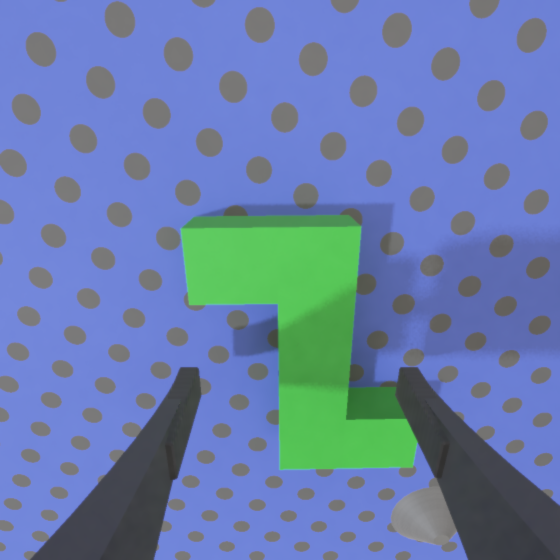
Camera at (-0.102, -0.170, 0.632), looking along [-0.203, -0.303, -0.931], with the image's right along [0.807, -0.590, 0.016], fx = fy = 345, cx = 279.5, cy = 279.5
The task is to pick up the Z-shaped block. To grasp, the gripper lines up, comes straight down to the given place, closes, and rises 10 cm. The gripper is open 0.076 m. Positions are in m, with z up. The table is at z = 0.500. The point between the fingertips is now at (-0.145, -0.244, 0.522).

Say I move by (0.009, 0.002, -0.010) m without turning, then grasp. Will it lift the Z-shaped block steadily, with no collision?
Yes

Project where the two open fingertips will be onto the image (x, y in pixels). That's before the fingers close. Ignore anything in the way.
(217, 351) and (404, 351)

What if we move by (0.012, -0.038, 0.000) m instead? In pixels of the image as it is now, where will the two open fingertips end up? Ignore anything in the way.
(283, 427) and (466, 427)

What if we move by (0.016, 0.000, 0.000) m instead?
(233, 360) and (434, 360)

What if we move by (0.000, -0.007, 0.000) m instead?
(211, 393) and (404, 392)

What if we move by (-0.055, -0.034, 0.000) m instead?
(158, 492) and (327, 491)

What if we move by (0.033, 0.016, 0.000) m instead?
(242, 304) and (456, 305)
